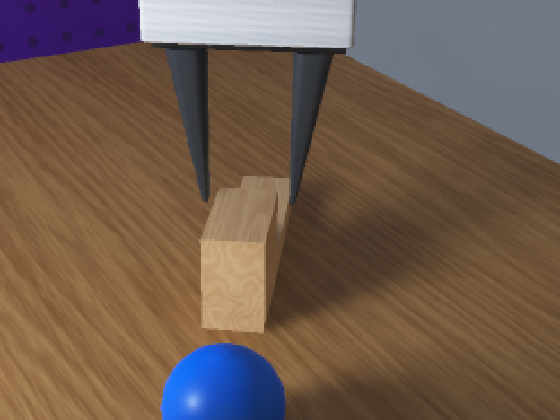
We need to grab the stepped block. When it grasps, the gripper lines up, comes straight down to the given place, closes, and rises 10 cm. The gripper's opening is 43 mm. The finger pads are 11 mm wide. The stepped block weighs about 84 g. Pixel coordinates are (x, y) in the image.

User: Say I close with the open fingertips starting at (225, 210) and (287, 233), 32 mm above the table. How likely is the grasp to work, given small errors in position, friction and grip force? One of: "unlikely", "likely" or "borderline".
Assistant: unlikely
